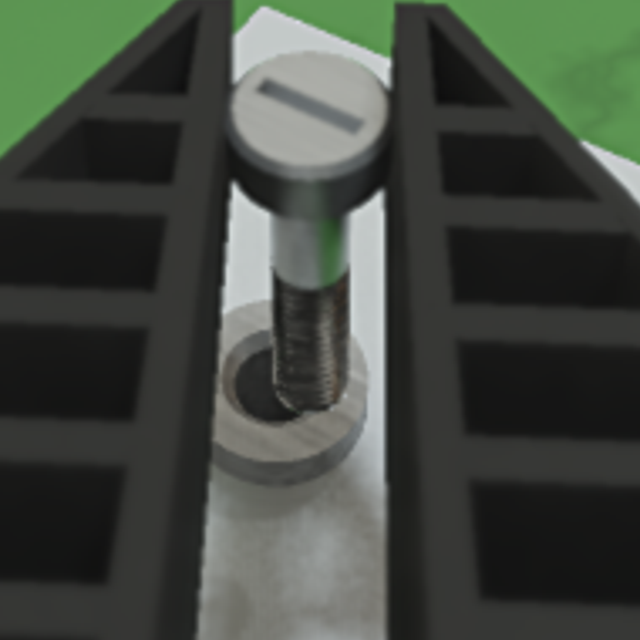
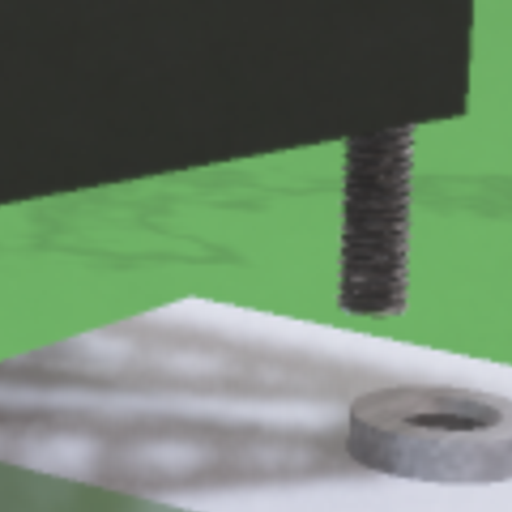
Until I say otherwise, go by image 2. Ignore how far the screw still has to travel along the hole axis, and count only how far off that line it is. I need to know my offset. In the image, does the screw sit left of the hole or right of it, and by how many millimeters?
Left of it, 7 mm

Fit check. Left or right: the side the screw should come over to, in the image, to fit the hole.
Right

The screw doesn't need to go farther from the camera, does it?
Yes, it does.

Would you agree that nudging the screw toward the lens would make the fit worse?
Yes
